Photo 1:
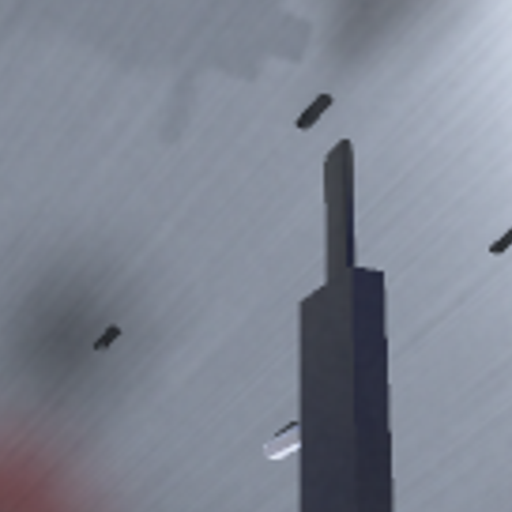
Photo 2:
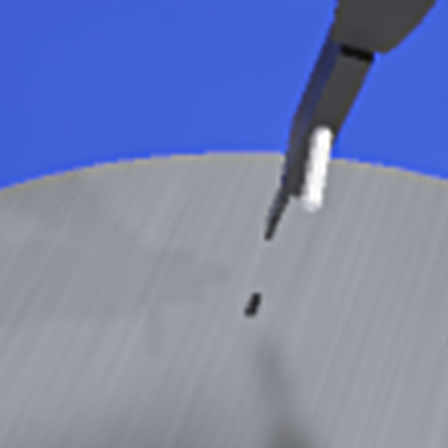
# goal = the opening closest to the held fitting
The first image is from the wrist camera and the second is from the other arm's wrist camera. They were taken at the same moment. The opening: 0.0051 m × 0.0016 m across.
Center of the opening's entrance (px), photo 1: [314, 111]
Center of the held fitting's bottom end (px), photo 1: [338, 147]
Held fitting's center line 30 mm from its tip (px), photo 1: [343, 452]
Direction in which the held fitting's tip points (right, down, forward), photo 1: [-0.02, -0.97, 0.24]
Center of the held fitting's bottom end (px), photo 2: [268, 228]
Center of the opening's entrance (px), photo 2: [253, 304]
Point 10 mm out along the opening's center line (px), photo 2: [255, 237]
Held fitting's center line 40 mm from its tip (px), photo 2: [367, 8]
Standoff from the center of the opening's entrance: 9 mm
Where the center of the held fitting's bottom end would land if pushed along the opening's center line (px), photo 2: [266, 288]
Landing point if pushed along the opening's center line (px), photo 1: [343, 91]
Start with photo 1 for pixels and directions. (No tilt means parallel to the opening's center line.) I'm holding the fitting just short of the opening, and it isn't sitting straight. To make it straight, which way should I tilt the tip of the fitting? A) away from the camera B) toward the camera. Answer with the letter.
A
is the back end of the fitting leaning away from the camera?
yes
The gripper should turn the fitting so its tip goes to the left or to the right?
So the tip goes to the right.
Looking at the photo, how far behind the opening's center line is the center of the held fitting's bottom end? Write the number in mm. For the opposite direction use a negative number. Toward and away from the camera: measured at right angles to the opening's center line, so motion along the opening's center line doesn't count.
-3
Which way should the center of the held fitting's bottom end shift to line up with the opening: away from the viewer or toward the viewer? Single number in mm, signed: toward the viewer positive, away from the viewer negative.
-3
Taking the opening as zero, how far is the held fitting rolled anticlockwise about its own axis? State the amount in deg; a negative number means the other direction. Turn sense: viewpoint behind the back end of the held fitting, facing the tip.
8
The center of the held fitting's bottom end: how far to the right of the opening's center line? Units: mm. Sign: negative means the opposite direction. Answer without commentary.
3
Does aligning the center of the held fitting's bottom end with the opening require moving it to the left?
Yes
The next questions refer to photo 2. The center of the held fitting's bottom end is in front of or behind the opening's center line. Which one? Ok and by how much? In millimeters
Behind, 4 mm
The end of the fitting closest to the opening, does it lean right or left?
It leans left.
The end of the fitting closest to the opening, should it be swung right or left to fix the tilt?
It should be swung right.
